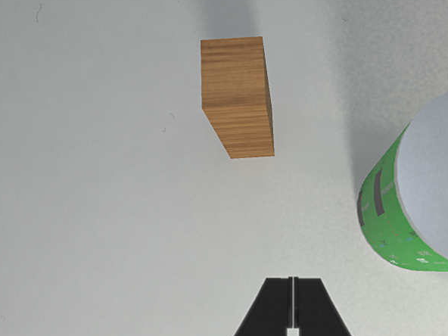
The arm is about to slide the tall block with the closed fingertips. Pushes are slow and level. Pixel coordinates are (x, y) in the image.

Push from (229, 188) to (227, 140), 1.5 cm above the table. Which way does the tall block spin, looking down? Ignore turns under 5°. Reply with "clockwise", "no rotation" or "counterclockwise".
clockwise
